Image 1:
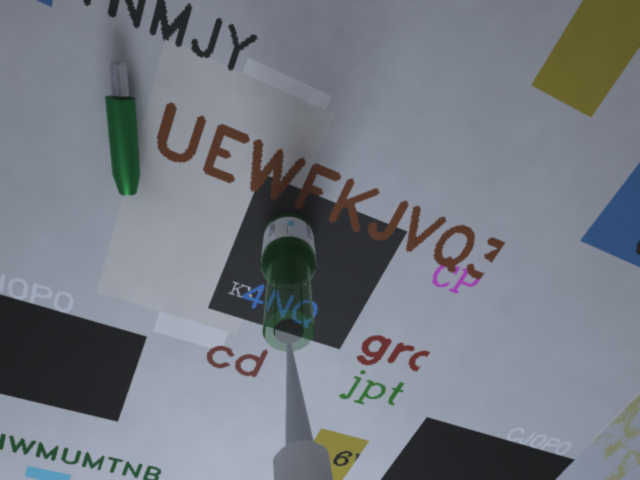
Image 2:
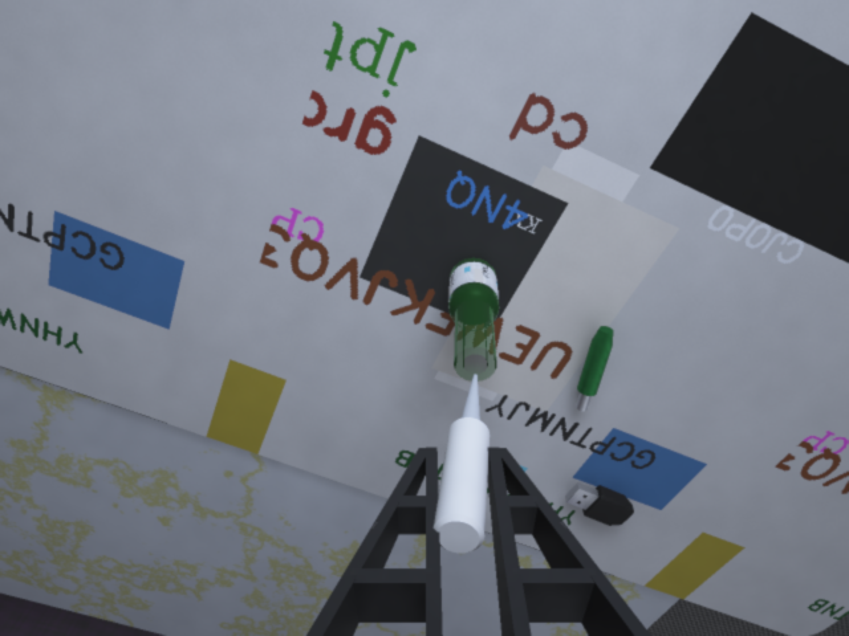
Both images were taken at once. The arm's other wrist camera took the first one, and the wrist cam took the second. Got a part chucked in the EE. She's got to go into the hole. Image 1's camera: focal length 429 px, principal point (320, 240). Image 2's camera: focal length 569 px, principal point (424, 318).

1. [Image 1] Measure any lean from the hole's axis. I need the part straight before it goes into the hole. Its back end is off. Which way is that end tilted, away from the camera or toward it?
Away from the camera.
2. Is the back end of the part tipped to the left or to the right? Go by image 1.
right
